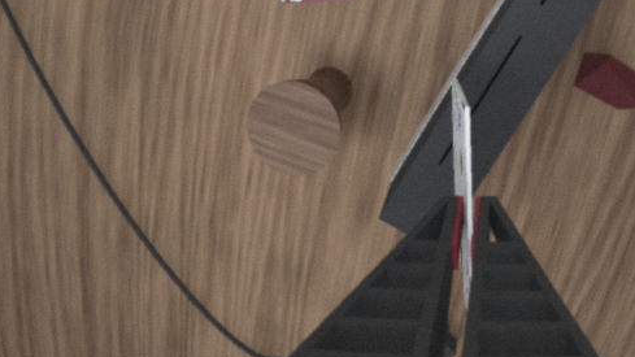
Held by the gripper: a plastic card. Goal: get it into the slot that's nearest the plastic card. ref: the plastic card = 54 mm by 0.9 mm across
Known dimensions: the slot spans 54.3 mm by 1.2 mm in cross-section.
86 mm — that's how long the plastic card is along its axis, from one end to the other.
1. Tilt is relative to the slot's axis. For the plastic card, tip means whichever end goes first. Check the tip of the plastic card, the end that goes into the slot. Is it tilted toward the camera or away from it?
Away from it
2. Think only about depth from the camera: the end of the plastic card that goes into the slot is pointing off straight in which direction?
Away from the camera
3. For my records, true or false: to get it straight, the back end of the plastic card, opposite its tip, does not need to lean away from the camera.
False
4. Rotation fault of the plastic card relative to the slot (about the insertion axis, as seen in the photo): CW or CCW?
CCW
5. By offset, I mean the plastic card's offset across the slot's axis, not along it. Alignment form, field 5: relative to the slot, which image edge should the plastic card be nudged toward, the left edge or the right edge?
Right edge
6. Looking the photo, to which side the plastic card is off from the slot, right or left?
Left
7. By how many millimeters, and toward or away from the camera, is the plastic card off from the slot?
14.9 mm away from the camera.
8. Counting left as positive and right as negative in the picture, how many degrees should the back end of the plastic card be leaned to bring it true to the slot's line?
4°
